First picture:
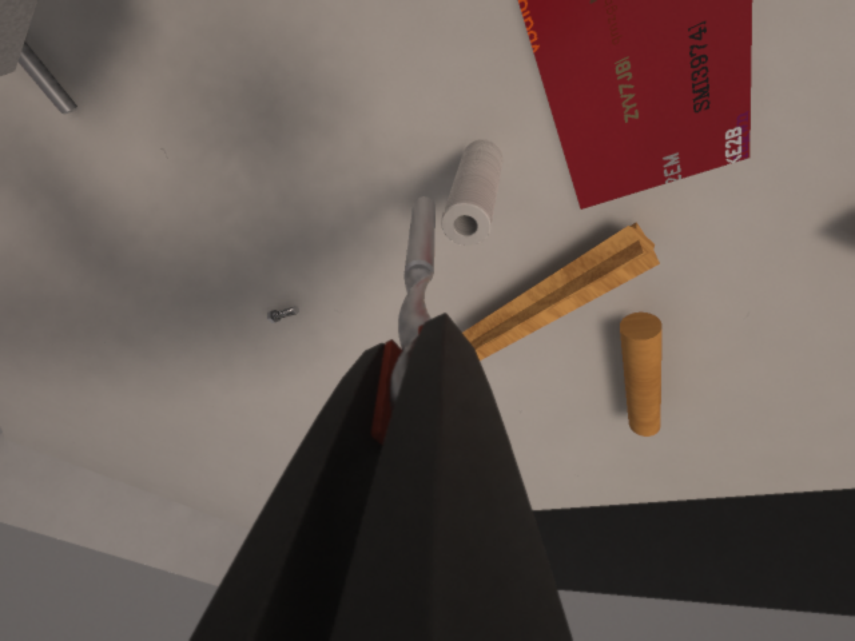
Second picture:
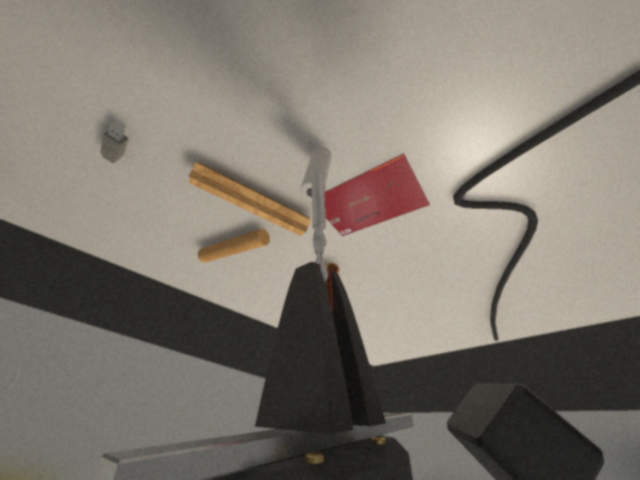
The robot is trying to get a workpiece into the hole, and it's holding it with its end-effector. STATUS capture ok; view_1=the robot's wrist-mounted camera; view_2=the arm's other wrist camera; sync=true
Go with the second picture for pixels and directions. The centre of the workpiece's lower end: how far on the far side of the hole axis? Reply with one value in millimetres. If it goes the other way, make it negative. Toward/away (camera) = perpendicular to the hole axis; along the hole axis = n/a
-14.2
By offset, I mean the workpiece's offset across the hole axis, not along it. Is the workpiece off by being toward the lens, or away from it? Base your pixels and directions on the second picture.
Toward the lens, 14.2 mm.
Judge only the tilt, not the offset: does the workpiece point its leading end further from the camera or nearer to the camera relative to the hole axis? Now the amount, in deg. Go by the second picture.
7° nearer
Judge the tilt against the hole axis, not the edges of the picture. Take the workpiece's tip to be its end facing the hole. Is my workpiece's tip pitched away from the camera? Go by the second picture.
No.
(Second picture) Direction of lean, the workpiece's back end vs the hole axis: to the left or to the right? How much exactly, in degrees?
12° right
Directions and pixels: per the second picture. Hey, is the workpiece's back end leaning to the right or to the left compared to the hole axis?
Right
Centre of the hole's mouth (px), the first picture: (465, 226)
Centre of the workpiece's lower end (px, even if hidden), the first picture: (424, 206)
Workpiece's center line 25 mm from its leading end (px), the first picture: (421, 248)
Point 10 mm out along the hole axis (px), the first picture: (460, 245)
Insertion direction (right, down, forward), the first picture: [0.21, -0.74, 0.64]
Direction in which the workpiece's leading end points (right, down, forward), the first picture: [0.03, -0.65, 0.76]
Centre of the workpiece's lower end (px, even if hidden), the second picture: (317, 176)
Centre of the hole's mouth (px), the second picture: (311, 193)
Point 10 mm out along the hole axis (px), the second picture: (309, 203)
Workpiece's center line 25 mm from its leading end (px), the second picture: (318, 209)
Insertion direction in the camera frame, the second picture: [0.15, -0.75, 0.64]
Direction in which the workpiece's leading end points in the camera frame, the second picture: [-0.02, -0.86, 0.52]
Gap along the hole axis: 0.8 mm
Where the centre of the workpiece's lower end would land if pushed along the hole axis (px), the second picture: (318, 175)
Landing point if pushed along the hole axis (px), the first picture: (424, 205)
